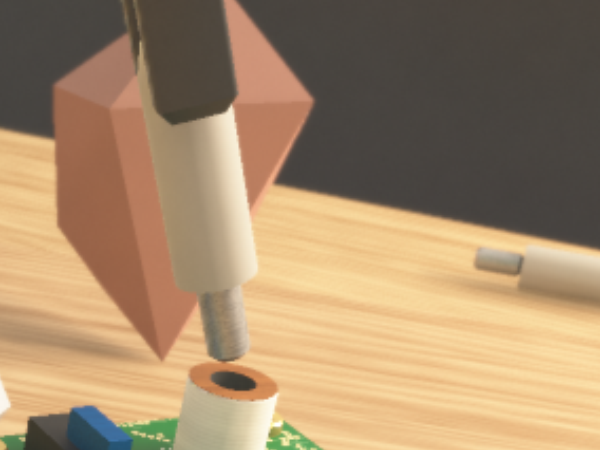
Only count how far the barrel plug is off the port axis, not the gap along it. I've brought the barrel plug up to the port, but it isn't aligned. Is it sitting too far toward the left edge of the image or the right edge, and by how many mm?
The left edge, 1.1 mm
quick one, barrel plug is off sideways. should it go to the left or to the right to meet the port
to the right
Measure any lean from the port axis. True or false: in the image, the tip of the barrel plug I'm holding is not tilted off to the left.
True
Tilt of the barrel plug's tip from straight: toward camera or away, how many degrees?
Away, 6°
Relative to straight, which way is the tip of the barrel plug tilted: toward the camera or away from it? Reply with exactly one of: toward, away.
away
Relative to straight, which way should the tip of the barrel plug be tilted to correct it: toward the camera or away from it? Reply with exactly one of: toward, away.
toward
